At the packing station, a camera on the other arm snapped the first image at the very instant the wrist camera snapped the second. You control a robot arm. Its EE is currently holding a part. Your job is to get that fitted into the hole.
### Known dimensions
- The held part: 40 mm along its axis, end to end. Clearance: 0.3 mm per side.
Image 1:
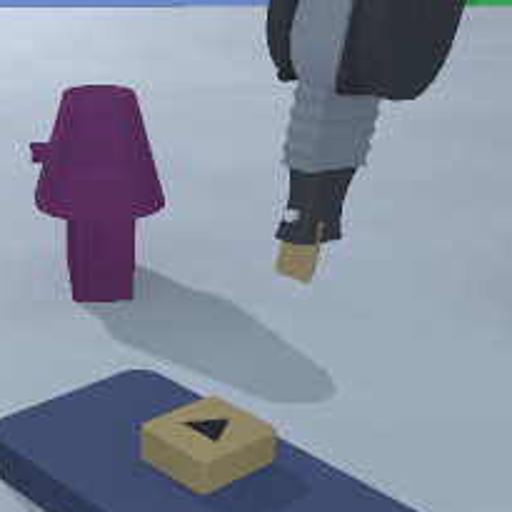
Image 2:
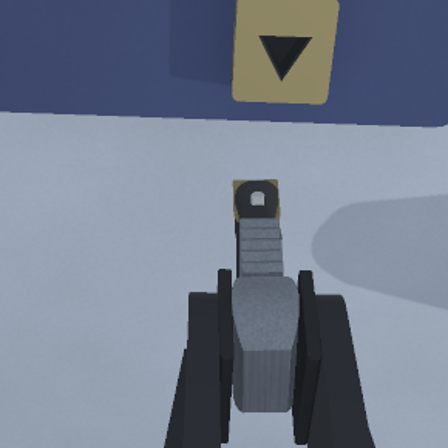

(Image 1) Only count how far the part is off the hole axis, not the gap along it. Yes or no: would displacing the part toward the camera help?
Yes
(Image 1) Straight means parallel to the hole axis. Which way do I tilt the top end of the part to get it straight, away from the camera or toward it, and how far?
Toward the camera, 6 degrees
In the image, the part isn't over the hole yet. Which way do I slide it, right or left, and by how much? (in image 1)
Left, 12.0 mm
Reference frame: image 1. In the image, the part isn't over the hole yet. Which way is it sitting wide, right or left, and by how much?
Right, 12.0 mm
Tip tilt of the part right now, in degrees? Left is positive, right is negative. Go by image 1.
+5°
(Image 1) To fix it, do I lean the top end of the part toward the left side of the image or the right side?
Left side
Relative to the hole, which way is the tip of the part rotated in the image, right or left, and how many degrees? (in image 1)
Left, 5 degrees
